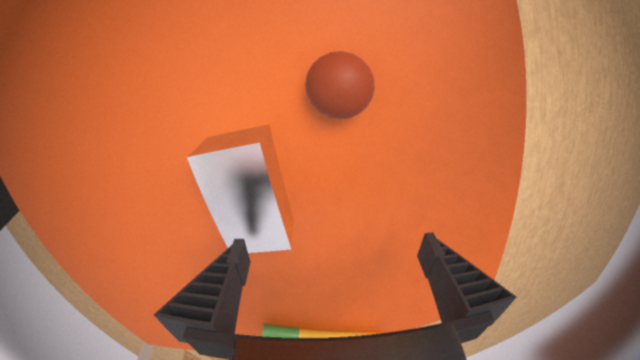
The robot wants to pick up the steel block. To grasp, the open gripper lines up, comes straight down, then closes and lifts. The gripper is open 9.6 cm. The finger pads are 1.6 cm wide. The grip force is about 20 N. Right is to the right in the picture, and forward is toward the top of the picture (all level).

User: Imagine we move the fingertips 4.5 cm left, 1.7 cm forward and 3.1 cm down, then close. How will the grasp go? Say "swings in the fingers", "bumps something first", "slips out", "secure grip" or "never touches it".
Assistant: secure grip
